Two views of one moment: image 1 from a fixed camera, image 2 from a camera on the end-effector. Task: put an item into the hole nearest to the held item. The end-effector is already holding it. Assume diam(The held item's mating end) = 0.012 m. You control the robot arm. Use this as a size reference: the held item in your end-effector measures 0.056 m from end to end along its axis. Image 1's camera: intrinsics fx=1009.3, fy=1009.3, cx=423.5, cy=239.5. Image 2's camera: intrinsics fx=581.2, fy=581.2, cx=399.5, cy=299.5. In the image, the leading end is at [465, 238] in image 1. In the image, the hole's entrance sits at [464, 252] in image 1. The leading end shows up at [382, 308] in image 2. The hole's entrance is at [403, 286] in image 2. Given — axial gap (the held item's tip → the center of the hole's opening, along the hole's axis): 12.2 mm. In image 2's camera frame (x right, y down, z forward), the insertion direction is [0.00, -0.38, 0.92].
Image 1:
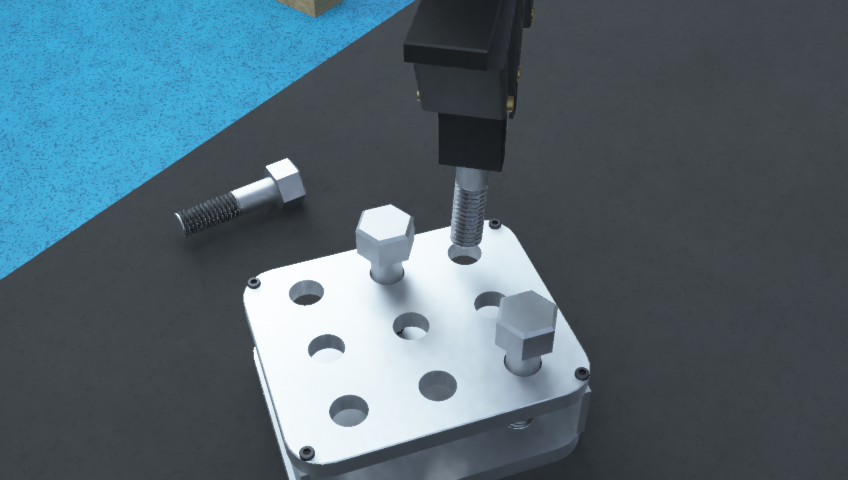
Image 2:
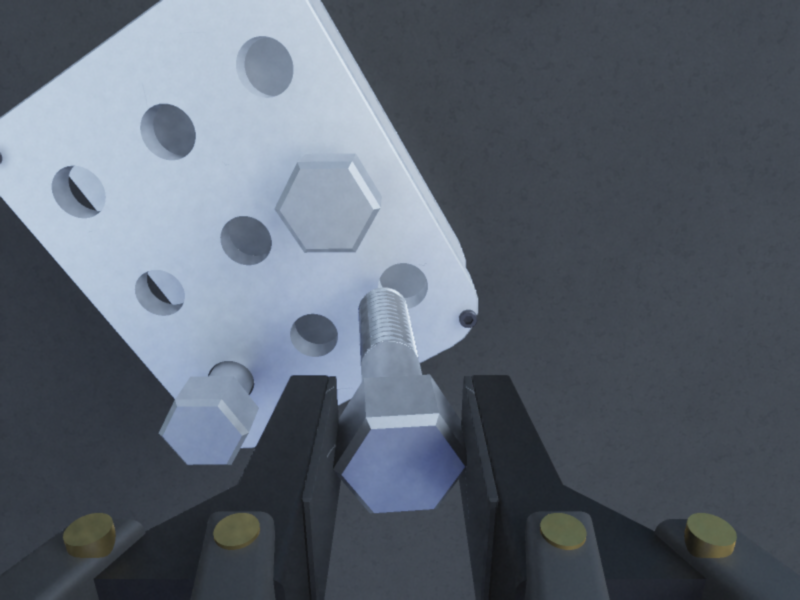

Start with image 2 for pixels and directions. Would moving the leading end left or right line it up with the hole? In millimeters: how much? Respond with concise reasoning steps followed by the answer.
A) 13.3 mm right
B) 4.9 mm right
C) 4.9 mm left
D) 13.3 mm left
Leading end at [382, 308], hole at [403, 286]
Gap along the axis ≈ 12.2 mm
Pushed straight in, it lands at [384, 290]
Its miss has a component of 19.0 px left
Scale that way ≈ 3.87 px/mm
Offset = 19.0 / 3.87 = 4.9 mm
=> B

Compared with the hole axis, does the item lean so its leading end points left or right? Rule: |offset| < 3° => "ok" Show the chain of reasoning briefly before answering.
Leading end at [382, 308]
50 mm back along its center line: [400, 443]
If it were straight, that would be at [374, 432]
The difference has a component of 26.5 px right
At about 6.21 px/mm, that's 26.5 / 6.21 = 4.3 mm
Its tail end leans asin(4.3 / 50) = 5° that way, so its leading end points left
=> left

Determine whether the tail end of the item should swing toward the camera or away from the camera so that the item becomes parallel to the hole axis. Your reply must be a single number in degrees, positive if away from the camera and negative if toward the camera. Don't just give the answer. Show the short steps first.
If it were straight, the item would be seen about 23° from end-on
It's seen about 26° from end-on
Its tail end leans 26 - 23 = 3° away from the camera, so its leading end points toward the camera
=> -3

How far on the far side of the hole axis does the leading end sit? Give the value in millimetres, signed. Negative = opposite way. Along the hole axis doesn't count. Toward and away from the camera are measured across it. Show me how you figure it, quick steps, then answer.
Image 2: leading end at [382, 308], hole at [403, 286]
Image 1: leading end at [465, 238], hole at [464, 252]
Let g be the gap along the axis, d the offset away from image 2's camera, and s the offset to the right in image 2
s ≈ -4.9 mm
In image 2 it looks 5.3 mm out along the axis: 0.36 g + 0.93 d + 0.04 s = 5.3
In image 1 it looks 5.1 mm out along the axis: 0.71 g - 0.12 d + 0.69 s = 5.1
Solving: g = 12.1 mm, d = 1.2 mm
=> 1.2
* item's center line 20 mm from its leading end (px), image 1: [470, 195]
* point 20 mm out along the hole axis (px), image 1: [465, 213]
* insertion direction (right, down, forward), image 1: [0.00, 0.72, 0.70]
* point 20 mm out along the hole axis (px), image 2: [403, 318]
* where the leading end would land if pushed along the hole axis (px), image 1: [465, 262]

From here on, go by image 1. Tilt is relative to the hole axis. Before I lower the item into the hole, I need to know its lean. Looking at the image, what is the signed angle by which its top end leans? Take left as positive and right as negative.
-3°

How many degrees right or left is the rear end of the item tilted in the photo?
3° right.
